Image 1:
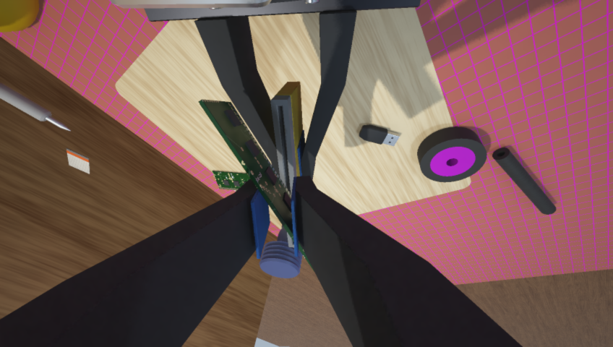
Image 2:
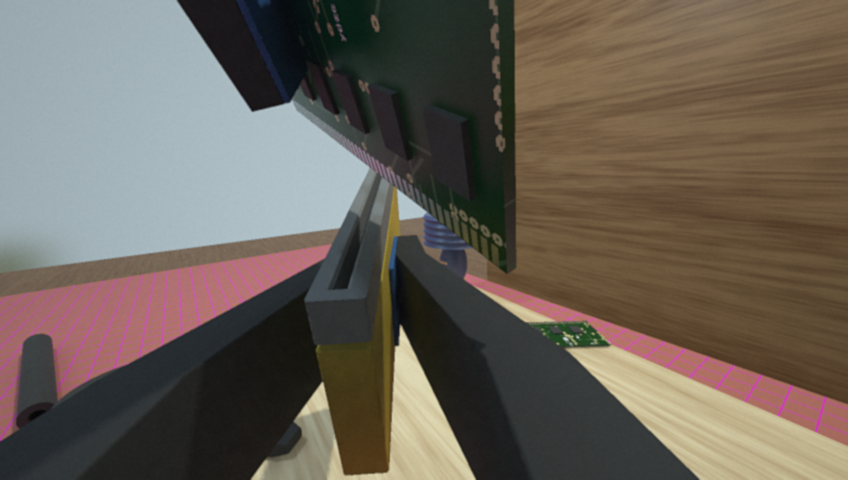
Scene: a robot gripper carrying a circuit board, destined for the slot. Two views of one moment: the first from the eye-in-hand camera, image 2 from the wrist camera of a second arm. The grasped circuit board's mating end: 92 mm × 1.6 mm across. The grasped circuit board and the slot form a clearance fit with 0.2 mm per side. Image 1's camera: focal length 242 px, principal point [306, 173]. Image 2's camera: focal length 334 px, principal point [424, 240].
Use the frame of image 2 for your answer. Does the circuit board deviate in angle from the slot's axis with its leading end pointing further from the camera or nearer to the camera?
Further
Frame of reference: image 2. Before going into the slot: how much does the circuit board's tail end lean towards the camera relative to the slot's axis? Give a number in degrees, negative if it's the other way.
+17
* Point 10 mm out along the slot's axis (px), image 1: [284, 199]
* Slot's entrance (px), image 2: [372, 191]
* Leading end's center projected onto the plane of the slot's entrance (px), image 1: [287, 173]
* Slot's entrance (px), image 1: [288, 188]
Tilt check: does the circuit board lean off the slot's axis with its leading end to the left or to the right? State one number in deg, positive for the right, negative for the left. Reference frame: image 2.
+12
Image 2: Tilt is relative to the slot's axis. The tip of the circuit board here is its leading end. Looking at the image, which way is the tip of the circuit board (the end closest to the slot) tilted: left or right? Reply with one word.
right
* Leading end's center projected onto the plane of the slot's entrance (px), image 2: [366, 203]
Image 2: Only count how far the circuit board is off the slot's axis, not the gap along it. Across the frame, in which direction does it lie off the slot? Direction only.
left
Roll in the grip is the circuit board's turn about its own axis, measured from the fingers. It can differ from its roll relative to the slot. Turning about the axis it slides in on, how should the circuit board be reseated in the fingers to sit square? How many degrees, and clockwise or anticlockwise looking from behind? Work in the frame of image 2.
28 degrees clockwise
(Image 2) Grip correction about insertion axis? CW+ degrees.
+28°
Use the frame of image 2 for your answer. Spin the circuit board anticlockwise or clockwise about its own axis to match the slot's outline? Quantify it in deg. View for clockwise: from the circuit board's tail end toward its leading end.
29° clockwise
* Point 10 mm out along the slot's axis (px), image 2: [368, 152]
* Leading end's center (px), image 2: [360, 156]
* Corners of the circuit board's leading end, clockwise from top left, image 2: [299, 112], [304, 110], [503, 259], [494, 265]
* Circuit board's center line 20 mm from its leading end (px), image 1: [279, 200]
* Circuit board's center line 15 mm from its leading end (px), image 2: [335, 87]
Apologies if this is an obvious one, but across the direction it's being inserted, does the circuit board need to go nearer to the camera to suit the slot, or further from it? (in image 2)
further
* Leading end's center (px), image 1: [283, 185]
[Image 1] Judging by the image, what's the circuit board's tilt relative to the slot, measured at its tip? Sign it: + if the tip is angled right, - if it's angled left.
-3°
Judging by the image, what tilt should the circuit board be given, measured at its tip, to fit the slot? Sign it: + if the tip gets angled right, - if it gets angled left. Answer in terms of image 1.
3°
